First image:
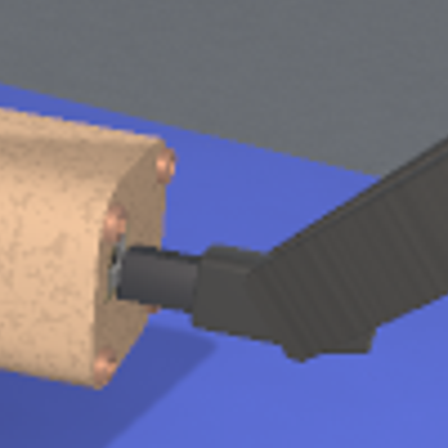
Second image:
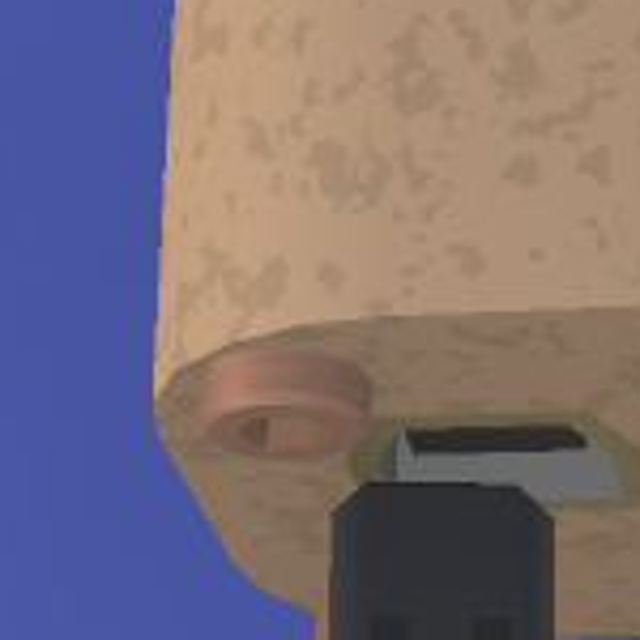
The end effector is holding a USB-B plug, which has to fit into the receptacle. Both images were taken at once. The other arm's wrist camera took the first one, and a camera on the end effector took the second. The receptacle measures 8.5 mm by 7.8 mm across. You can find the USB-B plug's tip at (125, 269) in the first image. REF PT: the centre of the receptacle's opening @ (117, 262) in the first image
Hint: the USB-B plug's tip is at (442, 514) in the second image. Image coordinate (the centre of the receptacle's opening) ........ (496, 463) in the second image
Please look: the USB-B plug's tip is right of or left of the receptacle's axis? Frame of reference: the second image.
left
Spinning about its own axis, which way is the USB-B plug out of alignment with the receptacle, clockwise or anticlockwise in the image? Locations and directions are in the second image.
It's out clockwise.
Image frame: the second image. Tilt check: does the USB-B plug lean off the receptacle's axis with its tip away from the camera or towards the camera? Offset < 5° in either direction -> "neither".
neither
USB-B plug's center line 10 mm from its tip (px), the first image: (188, 282)
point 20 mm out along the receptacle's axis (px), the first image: (243, 286)
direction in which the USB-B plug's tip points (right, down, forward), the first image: [-0.98, -0.20, 0.09]
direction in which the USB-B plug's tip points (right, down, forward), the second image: [0.04, -0.81, 0.58]
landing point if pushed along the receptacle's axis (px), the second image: (442, 466)
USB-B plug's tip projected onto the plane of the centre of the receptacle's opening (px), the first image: (114, 267)
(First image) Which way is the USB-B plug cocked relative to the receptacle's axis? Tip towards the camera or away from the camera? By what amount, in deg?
0°
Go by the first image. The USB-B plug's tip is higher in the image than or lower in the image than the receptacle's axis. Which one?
lower
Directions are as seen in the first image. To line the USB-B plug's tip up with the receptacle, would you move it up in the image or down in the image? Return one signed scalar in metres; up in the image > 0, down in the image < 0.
0.0009
